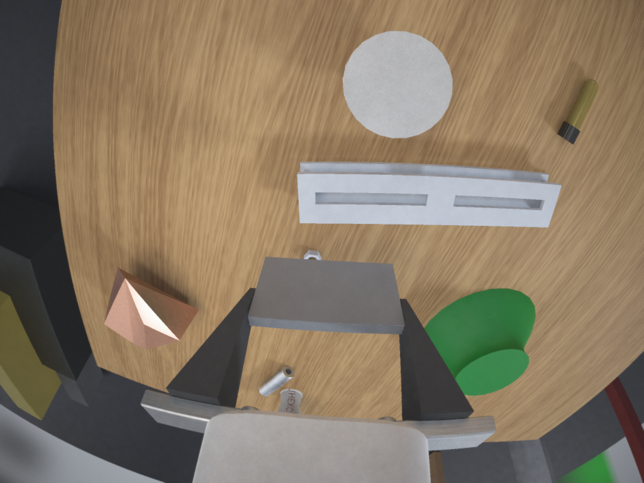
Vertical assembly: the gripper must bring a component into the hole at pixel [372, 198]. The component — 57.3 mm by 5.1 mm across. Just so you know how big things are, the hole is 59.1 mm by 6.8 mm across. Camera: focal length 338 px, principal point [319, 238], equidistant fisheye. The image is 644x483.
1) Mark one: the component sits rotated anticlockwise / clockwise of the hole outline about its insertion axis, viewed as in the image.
clockwise
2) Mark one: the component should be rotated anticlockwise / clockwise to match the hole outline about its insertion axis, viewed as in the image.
anticlockwise
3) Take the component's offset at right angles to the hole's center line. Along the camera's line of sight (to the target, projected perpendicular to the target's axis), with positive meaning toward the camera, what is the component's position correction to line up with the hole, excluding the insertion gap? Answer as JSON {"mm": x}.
{"mm": 12.8}
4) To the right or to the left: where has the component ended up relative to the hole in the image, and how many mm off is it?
To the left, 22.9 mm
